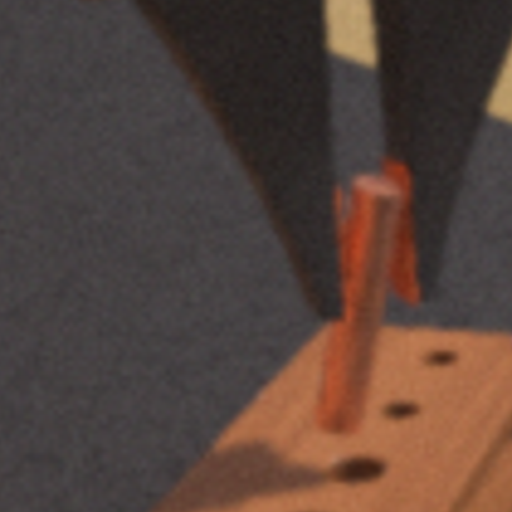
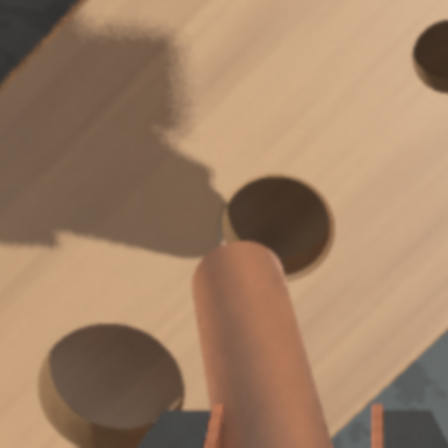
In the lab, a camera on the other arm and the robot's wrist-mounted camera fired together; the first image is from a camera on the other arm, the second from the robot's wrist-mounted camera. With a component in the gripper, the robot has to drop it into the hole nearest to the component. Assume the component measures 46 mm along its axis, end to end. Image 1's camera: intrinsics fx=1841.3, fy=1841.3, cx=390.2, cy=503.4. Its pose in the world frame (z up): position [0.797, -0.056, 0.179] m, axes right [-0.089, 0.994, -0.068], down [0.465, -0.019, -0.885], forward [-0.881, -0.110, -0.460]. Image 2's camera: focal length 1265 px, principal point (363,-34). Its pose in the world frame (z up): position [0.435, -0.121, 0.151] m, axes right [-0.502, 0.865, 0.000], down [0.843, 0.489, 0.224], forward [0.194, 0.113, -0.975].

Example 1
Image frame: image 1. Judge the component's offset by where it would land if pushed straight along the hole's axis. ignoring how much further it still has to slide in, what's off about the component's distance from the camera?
it's too close
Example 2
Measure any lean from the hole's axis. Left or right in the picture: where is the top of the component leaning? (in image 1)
Right
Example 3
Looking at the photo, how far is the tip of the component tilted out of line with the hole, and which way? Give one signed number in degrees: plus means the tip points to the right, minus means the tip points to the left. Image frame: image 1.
-13.4°
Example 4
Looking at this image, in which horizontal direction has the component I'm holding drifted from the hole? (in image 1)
To the left.
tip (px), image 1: (337,424)
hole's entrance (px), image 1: (355,468)
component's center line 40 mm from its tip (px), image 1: (372,218)
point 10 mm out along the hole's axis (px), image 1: (351,420)
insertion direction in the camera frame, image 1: [0.07, 0.89, 0.46]
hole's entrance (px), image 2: (275,228)
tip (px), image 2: (237,282)
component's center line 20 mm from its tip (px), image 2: (266,411)
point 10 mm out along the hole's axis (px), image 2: (269,271)
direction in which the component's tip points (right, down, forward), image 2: [-0.21, -0.31, 0.93]
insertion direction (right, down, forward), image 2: [0.00, -0.22, 0.97]
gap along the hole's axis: 10 mm
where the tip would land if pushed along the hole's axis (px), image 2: (247,236)
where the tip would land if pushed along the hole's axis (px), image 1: (342,474)
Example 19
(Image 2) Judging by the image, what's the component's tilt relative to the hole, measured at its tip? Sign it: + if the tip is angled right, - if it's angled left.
-13.0°
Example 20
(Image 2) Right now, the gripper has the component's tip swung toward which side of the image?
Left
